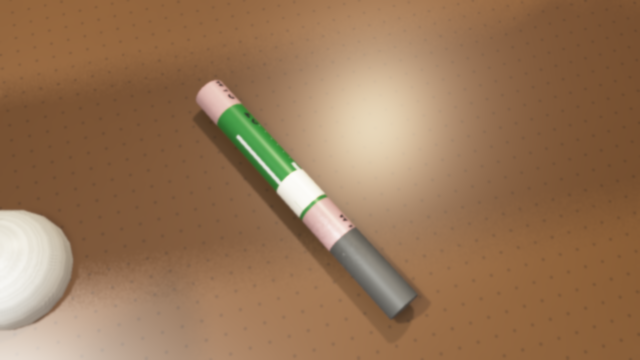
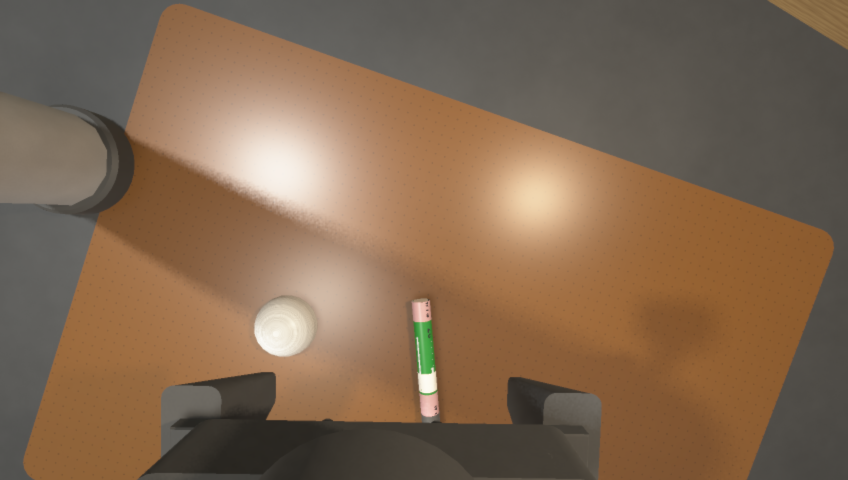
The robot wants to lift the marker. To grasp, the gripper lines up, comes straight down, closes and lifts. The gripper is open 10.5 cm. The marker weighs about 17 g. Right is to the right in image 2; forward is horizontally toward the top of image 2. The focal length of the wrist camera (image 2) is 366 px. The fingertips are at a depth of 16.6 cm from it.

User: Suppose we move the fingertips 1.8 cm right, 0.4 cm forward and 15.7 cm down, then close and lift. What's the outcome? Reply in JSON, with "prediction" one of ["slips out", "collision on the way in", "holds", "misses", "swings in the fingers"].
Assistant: {"prediction": "holds"}

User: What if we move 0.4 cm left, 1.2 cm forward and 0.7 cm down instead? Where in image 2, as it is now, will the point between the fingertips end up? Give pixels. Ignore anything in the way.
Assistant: [384, 359]

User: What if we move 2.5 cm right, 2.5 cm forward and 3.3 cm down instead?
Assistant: [442, 317]
